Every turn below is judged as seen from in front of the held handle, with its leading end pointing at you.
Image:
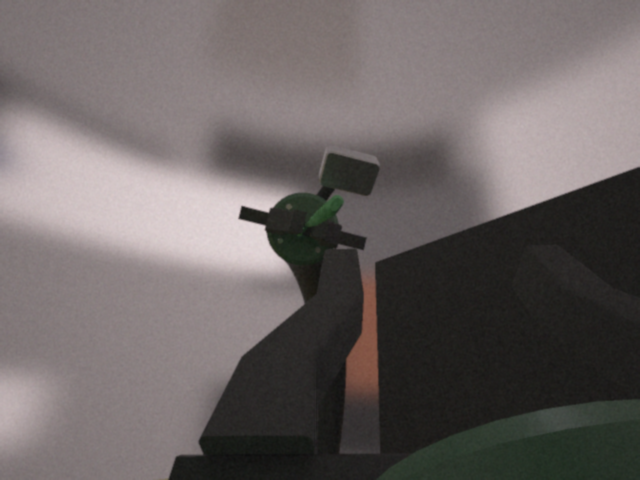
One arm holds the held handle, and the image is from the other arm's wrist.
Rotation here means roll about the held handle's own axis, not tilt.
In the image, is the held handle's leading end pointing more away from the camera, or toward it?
toward
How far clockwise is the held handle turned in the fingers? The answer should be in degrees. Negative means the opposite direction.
+23
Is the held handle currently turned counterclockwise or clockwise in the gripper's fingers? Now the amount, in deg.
23° clockwise
